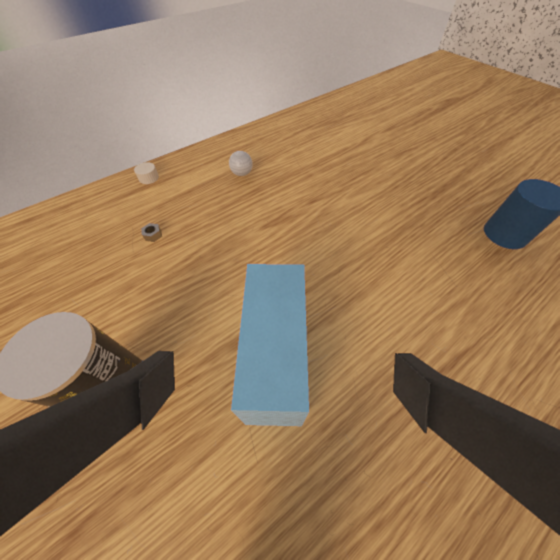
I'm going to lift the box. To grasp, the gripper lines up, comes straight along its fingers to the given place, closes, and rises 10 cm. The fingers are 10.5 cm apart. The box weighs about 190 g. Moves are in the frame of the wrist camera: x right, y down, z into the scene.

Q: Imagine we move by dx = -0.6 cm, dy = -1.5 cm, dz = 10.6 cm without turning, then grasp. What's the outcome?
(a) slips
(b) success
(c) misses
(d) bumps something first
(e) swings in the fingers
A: c

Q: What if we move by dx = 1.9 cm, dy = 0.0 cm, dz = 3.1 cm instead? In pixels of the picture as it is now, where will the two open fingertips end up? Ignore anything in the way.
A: (227, 354) and (405, 355)

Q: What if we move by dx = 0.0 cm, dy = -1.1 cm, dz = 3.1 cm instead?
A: (194, 335) and (372, 336)

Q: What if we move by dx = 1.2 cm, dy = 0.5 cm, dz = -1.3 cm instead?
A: (190, 392) and (432, 394)

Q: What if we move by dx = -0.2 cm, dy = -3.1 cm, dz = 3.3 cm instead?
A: (192, 301) and (367, 302)
